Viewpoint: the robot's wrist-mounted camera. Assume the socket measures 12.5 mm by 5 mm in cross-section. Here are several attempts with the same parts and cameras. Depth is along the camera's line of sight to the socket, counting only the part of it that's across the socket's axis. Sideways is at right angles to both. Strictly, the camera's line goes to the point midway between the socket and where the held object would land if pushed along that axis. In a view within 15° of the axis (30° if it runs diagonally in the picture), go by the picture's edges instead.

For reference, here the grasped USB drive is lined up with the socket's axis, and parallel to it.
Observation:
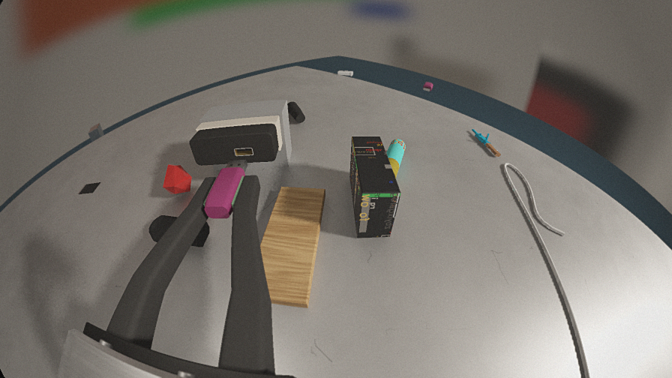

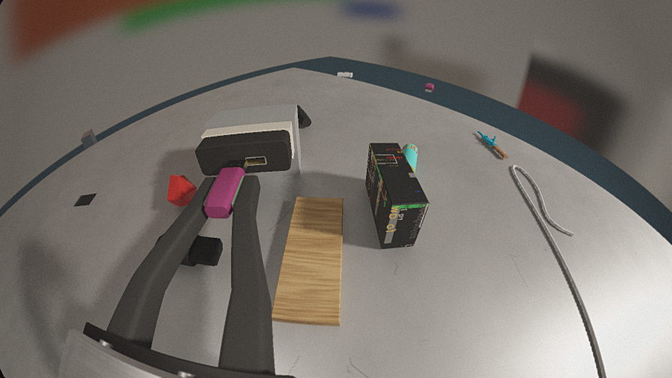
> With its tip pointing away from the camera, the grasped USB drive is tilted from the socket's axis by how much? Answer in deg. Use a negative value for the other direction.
-1.2

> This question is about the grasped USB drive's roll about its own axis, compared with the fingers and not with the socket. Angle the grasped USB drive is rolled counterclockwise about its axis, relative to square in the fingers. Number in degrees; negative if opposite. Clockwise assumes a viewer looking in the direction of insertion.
0.0

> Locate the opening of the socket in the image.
(255, 161)

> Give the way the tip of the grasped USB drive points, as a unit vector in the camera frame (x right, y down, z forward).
[-0.06, -0.64, 0.77]

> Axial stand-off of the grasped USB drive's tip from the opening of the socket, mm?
1.0 mm
